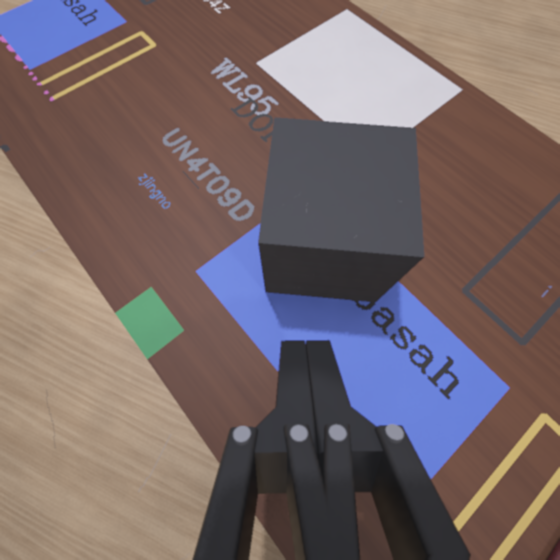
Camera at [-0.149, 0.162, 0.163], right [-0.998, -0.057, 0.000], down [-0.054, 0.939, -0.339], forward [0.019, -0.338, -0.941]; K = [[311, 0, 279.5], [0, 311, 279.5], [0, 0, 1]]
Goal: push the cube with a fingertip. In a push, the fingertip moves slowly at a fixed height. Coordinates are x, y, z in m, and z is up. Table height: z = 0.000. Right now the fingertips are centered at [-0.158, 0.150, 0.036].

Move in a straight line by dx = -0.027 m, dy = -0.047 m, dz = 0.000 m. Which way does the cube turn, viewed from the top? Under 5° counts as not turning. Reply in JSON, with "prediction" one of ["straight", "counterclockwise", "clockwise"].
{"prediction": "counterclockwise"}
